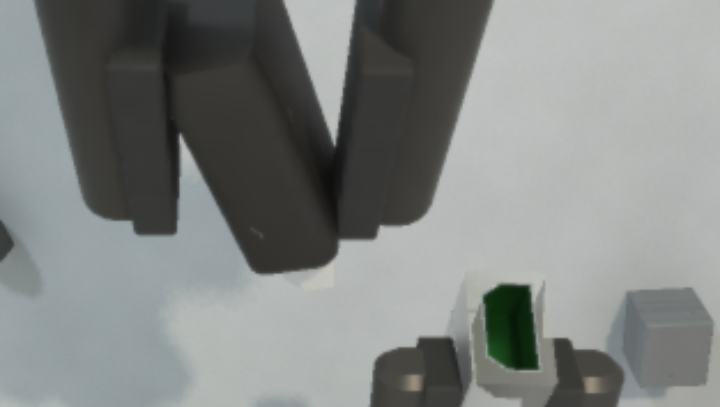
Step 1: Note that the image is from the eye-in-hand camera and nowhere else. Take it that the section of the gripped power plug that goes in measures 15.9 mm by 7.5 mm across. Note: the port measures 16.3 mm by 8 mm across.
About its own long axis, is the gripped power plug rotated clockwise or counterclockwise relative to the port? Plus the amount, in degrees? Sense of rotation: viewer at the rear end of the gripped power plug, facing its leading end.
0 degrees
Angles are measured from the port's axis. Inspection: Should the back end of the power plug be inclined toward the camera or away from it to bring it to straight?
The back end should be inclined 6° away from the camera.
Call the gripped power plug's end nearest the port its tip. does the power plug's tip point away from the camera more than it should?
yes
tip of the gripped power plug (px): (309, 246)
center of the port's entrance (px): (509, 326)
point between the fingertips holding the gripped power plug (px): (256, 196)
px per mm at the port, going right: 6.3
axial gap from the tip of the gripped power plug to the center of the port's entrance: 17 mm
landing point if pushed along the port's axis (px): (301, 306)
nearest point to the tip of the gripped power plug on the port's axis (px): (535, 267)
